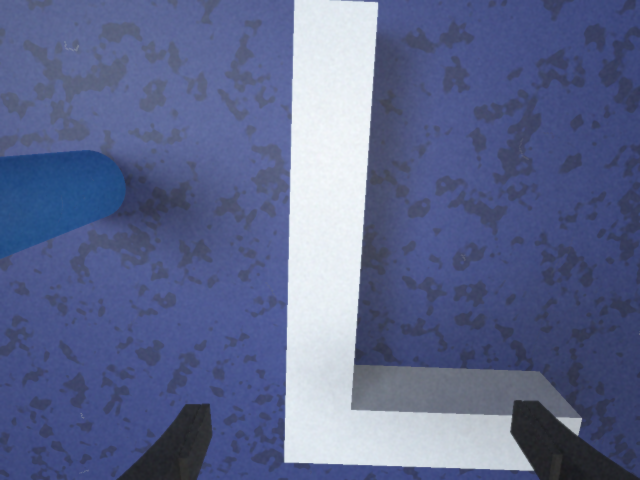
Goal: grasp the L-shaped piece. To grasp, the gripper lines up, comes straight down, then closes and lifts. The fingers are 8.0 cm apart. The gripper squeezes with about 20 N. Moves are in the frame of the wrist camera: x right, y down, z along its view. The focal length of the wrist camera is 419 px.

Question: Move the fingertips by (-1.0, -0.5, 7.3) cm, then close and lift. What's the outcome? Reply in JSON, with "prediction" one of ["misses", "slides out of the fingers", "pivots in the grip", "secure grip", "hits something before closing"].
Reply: {"prediction": "secure grip"}
